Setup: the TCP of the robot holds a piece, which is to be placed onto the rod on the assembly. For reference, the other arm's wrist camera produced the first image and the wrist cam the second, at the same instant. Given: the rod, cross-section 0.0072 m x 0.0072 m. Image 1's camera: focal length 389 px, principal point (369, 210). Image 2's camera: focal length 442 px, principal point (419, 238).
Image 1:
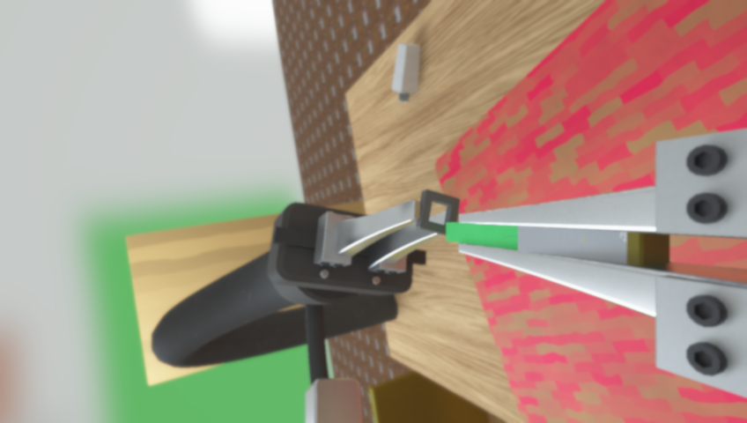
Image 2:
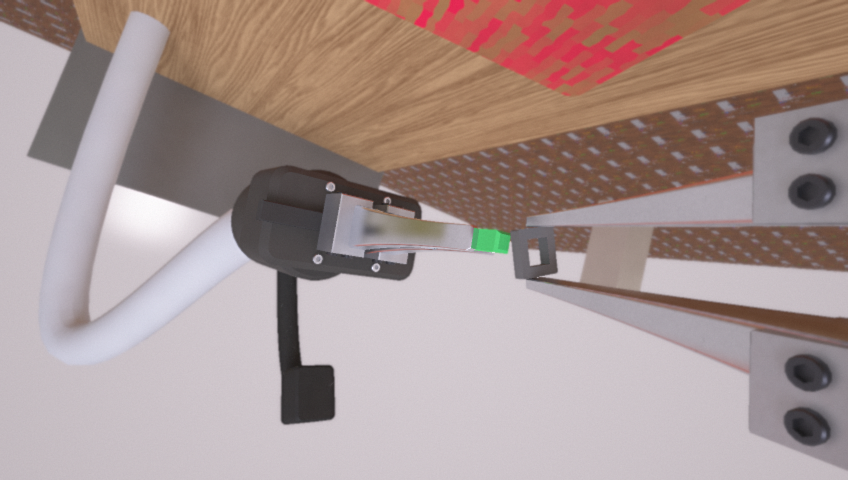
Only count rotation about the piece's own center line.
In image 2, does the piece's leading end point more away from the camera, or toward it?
Away
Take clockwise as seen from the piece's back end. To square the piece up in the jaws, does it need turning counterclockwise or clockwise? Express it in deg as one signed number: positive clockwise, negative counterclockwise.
+4.3
